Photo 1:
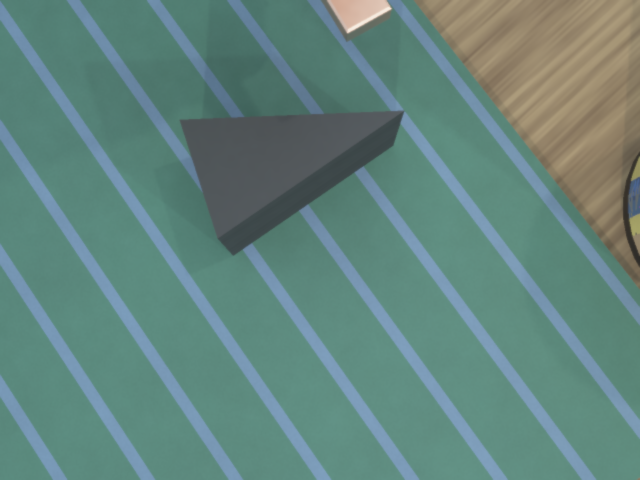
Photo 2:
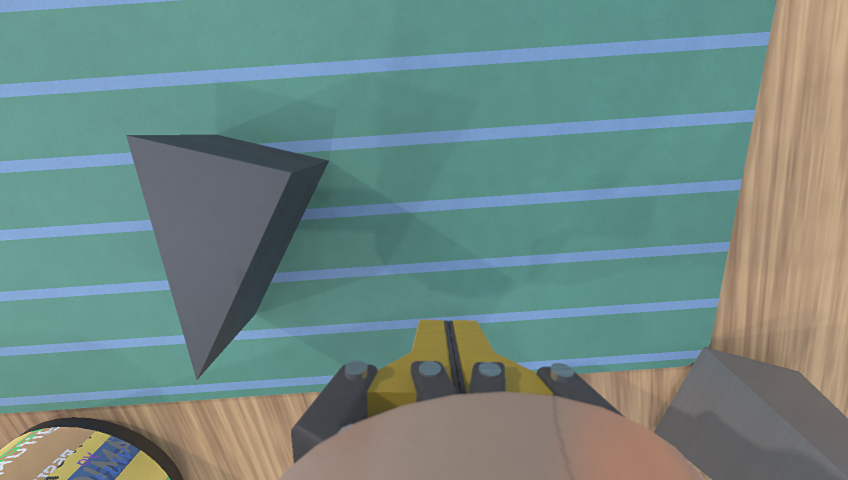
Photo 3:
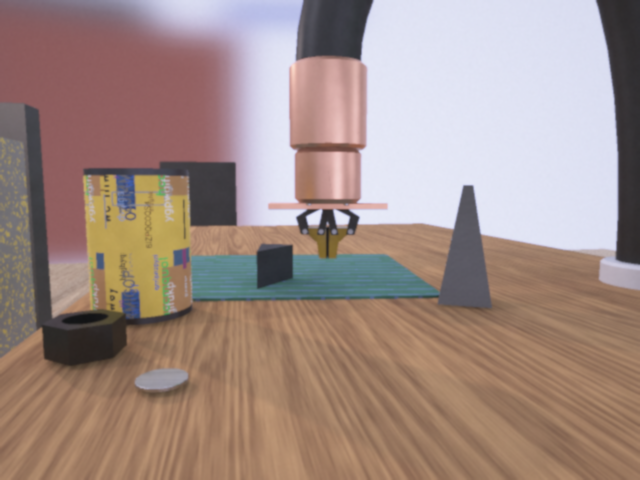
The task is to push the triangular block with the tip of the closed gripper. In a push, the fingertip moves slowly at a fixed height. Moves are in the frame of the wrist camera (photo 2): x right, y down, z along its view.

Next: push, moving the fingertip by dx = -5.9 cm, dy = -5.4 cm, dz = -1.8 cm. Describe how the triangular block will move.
It slides, and turns counterclockwise by about 50° (seen from above).

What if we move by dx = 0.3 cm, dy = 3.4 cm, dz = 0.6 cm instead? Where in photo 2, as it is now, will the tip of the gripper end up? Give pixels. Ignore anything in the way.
[455, 451]

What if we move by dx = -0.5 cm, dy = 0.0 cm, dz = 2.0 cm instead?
[427, 328]

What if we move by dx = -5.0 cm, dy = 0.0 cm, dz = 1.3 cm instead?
[289, 333]

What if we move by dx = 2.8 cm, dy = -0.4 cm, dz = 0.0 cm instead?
[544, 330]

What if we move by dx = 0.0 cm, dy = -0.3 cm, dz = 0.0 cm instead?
[446, 335]

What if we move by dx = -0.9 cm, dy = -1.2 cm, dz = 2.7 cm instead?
[417, 288]
